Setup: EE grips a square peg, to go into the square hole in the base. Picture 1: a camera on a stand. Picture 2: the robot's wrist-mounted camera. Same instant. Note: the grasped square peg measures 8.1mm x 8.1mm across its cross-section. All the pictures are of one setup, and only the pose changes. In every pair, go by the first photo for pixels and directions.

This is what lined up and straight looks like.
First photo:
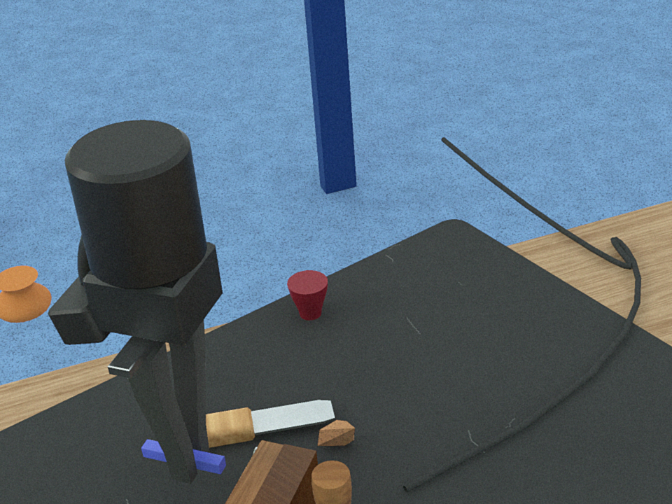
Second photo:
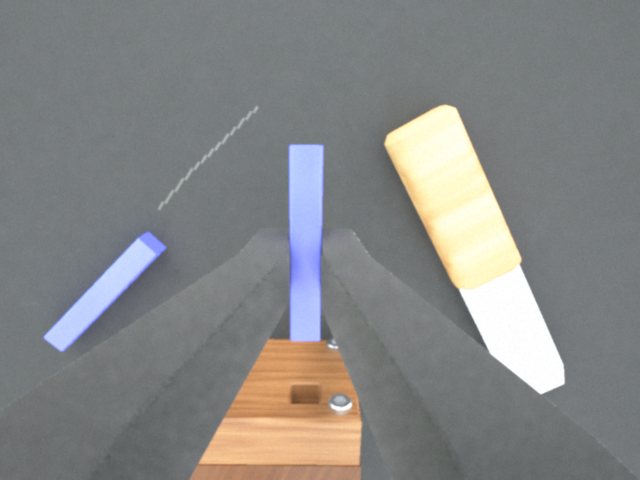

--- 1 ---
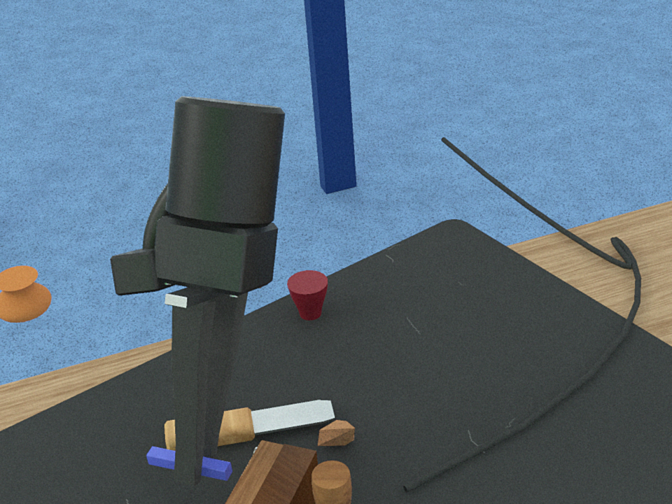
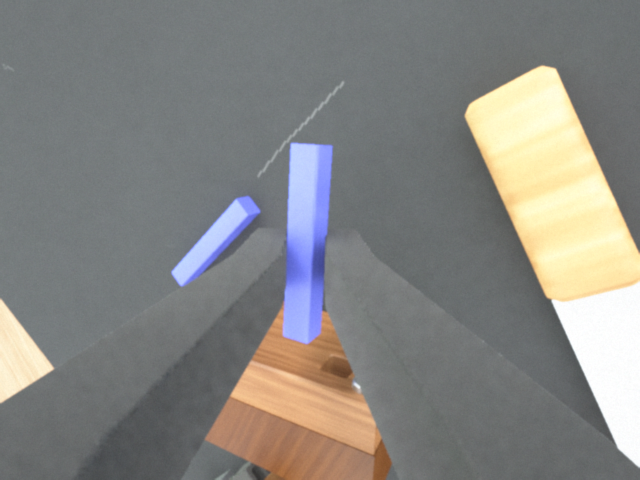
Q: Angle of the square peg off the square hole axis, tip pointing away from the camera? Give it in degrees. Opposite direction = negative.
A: -2

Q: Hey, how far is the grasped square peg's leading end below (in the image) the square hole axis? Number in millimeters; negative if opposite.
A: 3

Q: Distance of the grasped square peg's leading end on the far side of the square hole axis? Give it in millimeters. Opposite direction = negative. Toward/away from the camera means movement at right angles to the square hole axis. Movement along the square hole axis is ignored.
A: -11

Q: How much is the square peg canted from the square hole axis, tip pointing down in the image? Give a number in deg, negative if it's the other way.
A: -1

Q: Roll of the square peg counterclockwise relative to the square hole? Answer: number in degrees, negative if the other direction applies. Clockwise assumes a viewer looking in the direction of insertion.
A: -1

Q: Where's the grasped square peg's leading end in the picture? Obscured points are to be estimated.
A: [228, 471]

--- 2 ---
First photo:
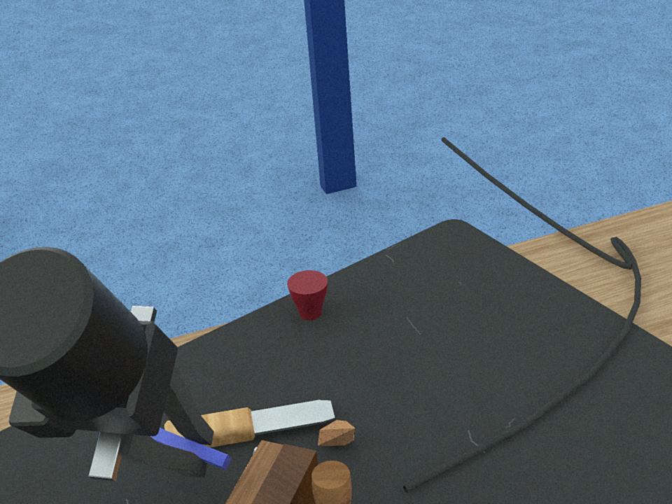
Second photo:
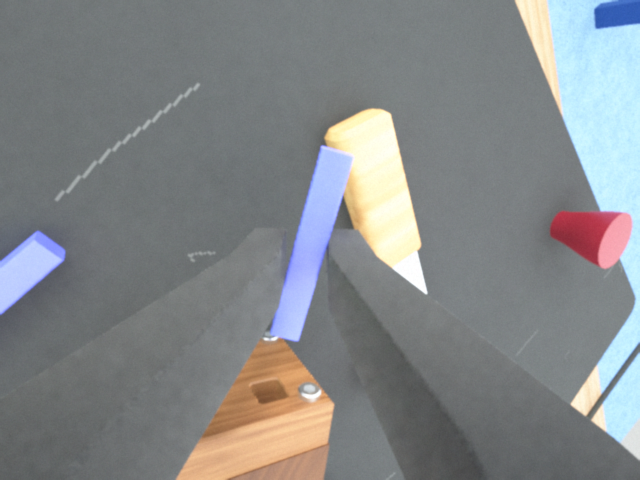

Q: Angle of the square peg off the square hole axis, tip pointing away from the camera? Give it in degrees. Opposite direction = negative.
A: -1

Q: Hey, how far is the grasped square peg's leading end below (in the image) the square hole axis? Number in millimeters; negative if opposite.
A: -2

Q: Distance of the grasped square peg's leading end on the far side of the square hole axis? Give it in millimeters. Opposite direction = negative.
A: 3

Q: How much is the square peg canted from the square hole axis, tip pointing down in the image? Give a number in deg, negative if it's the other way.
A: 8

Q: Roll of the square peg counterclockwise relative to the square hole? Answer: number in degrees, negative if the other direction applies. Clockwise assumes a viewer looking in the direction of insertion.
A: -29

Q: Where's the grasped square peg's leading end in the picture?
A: [226, 462]

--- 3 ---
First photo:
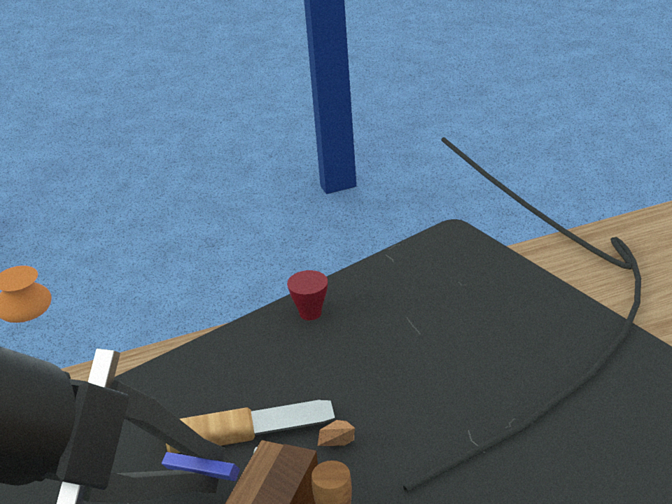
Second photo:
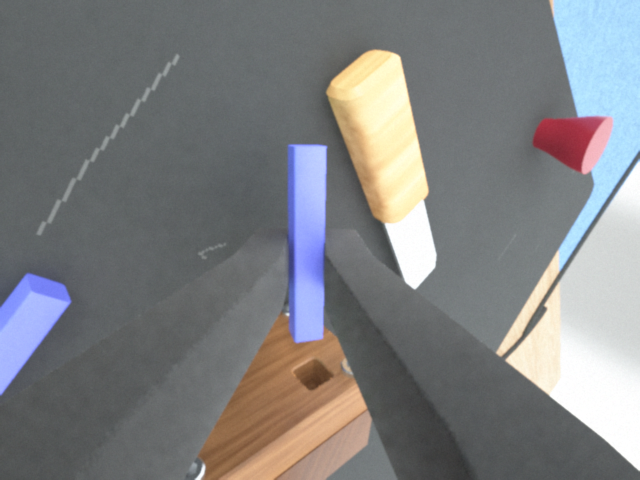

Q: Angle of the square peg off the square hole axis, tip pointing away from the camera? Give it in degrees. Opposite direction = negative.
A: -14

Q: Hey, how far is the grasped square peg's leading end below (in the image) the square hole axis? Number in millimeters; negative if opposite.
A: 3

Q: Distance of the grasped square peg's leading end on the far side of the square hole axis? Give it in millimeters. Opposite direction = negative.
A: 3

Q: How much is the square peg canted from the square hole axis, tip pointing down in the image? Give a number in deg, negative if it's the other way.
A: -2

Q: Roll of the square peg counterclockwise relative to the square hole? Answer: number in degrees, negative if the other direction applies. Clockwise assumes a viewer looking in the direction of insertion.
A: -23

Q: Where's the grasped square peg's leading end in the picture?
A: [234, 472]

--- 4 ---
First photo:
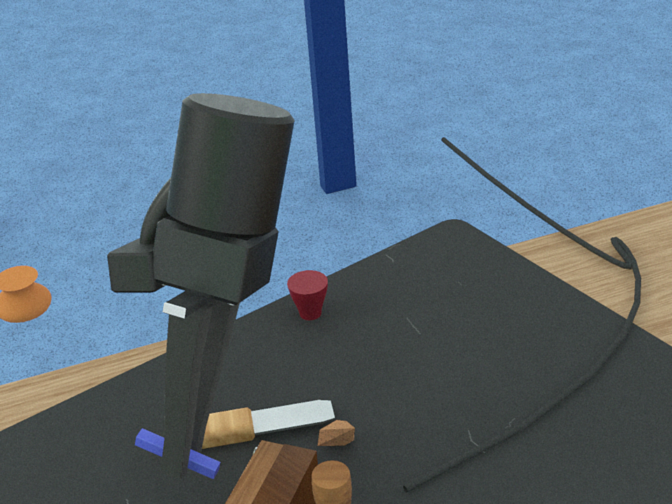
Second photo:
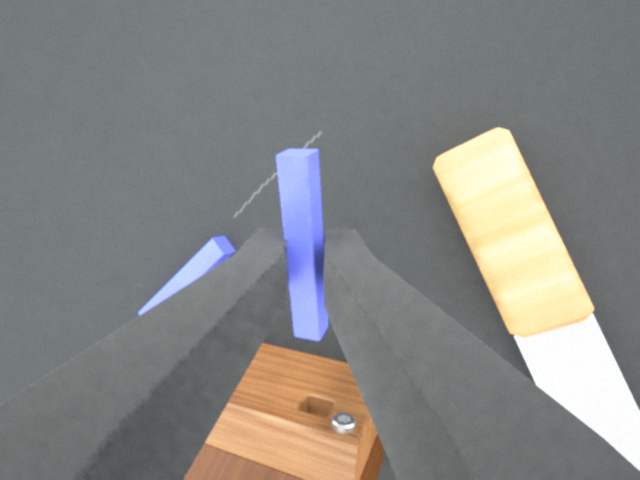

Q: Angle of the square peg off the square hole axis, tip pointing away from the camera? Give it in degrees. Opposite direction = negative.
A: 14

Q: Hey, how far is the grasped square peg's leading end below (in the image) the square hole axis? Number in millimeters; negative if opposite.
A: 4

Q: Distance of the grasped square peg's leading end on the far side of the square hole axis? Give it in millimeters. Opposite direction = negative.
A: -1

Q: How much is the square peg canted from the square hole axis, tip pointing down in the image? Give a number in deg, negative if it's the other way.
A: 10

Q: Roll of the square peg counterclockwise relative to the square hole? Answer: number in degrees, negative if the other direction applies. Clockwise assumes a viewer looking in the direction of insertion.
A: 1

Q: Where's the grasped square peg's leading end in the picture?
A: [217, 470]
